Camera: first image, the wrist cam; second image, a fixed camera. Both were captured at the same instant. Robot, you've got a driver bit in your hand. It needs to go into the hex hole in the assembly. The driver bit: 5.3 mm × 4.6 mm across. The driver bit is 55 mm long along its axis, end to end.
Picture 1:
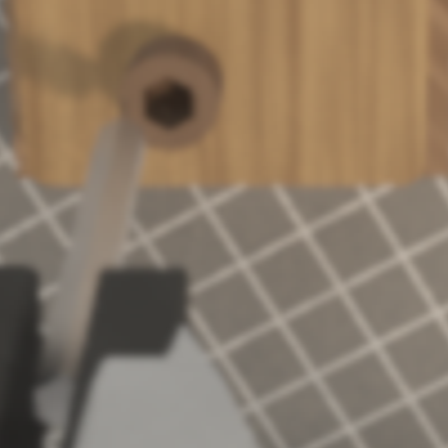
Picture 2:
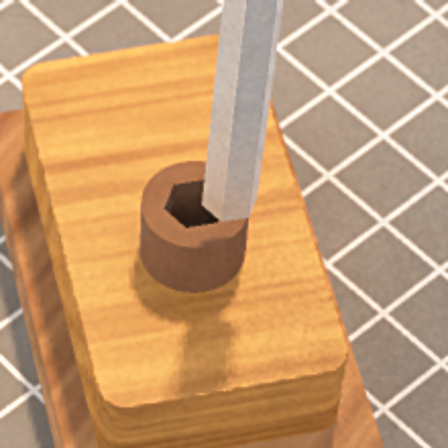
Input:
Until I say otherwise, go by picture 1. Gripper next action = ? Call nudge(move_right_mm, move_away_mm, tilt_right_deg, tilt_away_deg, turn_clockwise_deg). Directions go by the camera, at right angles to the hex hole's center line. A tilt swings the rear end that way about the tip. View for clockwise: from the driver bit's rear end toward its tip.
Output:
nudge(3.5, -3.4, -2, -1, -1)
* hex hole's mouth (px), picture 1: (168, 103)
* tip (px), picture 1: (122, 139)
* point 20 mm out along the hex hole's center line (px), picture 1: (148, 172)
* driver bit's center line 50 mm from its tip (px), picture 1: (69, 371)
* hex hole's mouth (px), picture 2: (195, 203)
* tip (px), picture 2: (229, 203)
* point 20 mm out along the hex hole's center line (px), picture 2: (204, 65)
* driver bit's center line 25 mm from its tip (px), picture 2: (251, 14)
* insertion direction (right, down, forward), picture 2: [0.01, 0.51, 0.86]
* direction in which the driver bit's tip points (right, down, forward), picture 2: [-0.02, 0.54, 0.84]
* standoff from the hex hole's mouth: 0.005 m
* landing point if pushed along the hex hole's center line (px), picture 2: (226, 235)
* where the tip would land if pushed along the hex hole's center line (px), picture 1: (127, 122)
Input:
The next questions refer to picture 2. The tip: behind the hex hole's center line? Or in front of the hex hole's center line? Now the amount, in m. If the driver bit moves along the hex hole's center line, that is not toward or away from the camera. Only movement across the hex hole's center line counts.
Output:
in front, 0.004 m
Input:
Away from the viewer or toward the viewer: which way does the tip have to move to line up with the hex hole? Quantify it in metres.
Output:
away, 0.004 m
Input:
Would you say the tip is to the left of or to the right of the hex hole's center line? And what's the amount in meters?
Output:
right, 0.003 m
